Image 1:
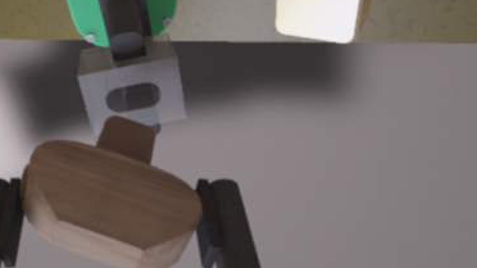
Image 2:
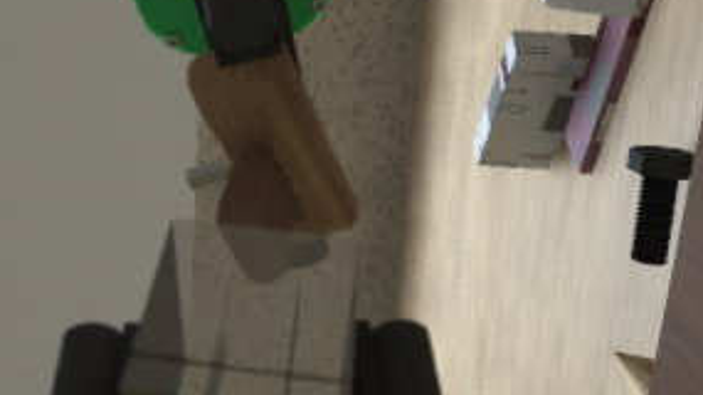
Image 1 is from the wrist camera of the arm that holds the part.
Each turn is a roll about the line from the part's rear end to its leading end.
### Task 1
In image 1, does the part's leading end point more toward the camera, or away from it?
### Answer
away
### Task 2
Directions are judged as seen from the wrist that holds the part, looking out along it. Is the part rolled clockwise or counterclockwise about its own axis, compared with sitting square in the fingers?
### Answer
clockwise
